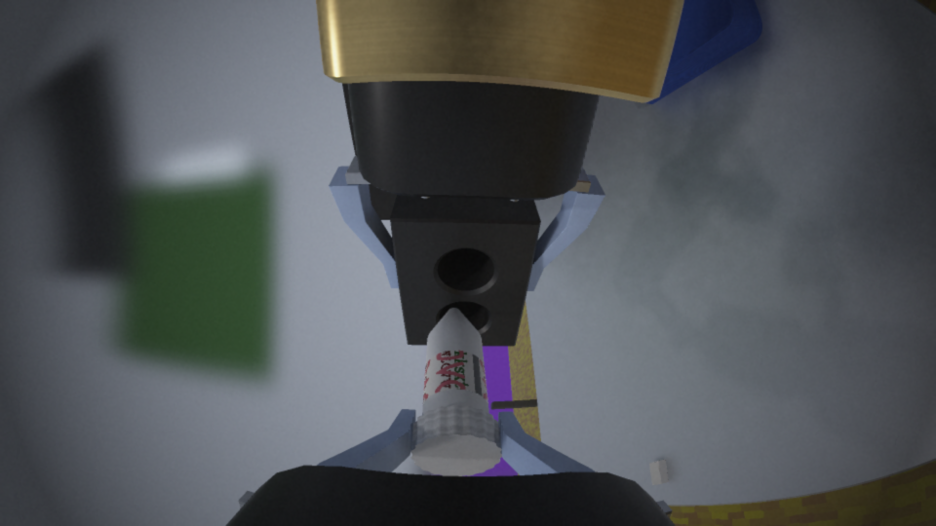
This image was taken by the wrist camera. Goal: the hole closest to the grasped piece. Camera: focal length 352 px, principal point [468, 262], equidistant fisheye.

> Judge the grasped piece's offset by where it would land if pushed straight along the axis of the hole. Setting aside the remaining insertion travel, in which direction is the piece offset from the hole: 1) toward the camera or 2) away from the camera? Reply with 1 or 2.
1
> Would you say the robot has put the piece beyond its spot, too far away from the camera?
No
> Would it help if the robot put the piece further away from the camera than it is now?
Yes
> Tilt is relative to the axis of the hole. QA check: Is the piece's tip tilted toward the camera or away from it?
The tip is tilted 11.1° away from the camera.
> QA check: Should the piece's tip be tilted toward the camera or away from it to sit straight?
The tip should be tilted 11.1° toward the camera.
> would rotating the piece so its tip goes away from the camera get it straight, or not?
no
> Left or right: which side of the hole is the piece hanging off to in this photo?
left
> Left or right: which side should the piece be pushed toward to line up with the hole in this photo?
right
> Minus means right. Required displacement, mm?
-6 mm
